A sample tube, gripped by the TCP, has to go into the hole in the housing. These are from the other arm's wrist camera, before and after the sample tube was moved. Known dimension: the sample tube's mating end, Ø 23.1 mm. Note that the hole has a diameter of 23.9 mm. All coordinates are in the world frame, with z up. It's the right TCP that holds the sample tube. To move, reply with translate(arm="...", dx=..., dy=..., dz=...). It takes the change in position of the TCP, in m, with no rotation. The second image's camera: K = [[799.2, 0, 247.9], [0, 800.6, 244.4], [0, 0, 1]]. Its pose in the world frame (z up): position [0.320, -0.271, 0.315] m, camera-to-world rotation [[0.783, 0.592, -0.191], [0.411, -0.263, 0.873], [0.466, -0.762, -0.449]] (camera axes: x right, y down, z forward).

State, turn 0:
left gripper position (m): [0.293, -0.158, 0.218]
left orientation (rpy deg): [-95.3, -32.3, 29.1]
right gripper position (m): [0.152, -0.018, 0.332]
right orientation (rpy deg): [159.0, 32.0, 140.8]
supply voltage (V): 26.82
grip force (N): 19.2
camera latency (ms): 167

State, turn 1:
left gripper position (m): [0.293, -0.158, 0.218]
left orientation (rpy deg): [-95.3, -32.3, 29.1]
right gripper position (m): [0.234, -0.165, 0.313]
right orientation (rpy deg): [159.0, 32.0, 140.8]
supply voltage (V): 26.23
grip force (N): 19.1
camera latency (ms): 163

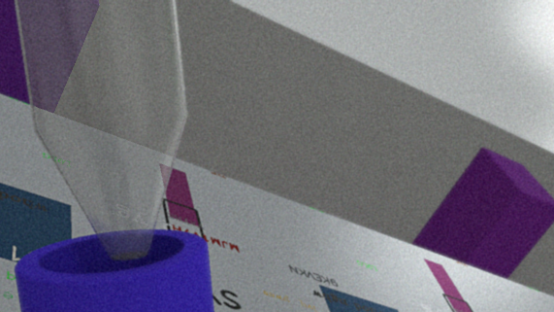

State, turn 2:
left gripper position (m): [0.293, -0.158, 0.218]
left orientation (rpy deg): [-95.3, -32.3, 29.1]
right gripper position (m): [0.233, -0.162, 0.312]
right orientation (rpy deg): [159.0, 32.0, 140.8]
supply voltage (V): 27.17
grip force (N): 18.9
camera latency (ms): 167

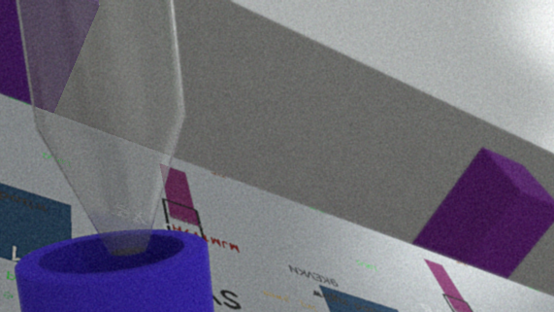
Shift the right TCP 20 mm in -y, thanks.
translate(arm="right", dx=0.000, dy=-0.020, dz=0.000)
